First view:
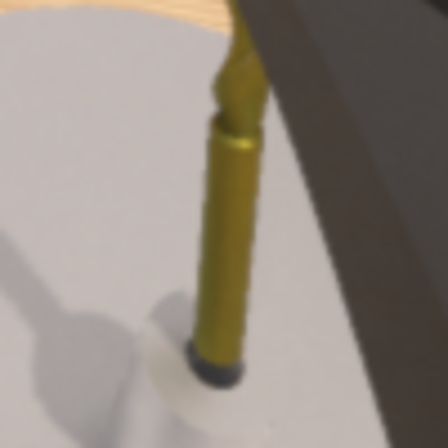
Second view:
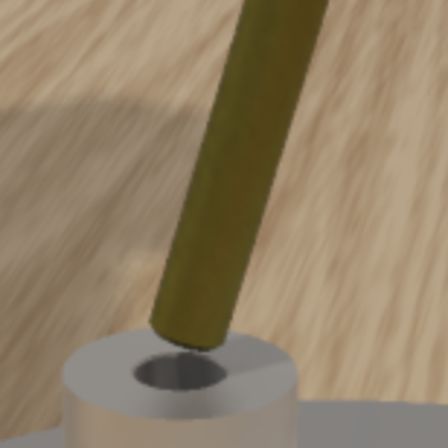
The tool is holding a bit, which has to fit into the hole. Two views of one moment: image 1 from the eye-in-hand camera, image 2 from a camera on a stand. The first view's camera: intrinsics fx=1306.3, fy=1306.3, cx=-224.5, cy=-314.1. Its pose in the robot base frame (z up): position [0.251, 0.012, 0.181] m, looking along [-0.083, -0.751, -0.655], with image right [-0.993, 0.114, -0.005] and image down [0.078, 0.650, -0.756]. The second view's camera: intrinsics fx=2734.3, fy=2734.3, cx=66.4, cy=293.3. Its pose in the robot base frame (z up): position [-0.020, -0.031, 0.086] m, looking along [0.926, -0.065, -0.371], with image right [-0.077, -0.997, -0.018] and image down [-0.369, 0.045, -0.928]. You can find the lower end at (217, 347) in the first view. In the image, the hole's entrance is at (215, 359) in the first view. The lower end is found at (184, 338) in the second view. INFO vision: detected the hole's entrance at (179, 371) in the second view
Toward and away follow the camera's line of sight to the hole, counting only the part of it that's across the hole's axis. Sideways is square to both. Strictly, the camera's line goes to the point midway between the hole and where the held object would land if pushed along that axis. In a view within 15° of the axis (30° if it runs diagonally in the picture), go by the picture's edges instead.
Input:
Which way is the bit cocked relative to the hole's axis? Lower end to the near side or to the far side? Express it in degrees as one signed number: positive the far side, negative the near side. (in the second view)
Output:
-5
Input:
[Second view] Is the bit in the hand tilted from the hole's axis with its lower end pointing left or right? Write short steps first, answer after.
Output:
Lower end at (184, 338)
20 mm back along its center line: (253, 108)
If it were straight, that would be at (184, 105)
The difference has a component of 70.1 px right
At about 12.64 px/mm, that's 70.1 / 12.64 = 5.5 mm
Its upper end leans asin(5.5 / 20) = 16° that way, so its lower end points left
=> left
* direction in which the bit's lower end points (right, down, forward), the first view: [0.08, 0.91, 0.42]
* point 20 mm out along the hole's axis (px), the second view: (179, 139)
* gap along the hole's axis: 2.8 mm
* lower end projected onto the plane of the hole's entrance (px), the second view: (184, 370)
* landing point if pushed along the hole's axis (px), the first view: (213, 356)
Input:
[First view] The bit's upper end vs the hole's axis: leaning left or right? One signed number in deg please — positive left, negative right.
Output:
13
